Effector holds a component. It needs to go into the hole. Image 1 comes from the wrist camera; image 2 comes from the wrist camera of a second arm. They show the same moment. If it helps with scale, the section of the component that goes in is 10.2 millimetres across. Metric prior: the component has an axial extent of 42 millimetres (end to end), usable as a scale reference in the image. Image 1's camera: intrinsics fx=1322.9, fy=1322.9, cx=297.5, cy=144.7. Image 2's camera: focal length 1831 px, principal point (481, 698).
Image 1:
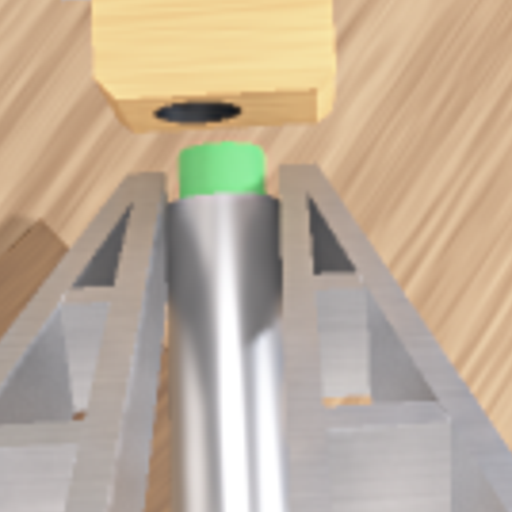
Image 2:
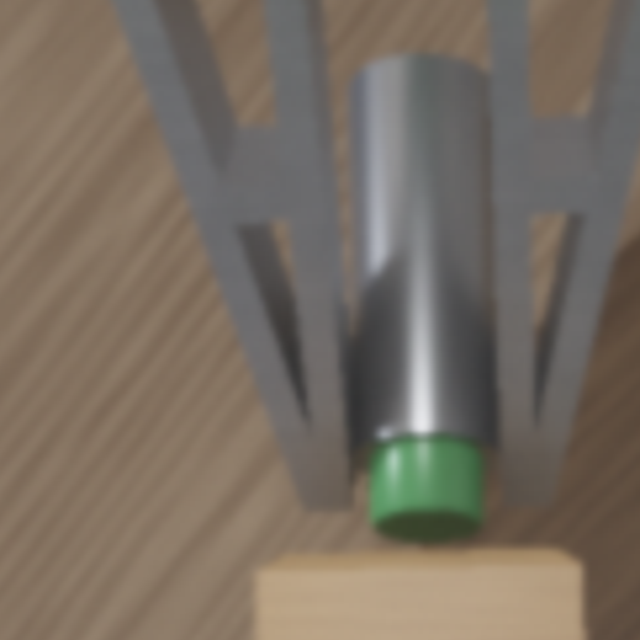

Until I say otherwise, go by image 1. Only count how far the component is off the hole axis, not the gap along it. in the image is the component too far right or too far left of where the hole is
too far right
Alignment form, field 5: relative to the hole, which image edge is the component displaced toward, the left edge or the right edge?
Right edge
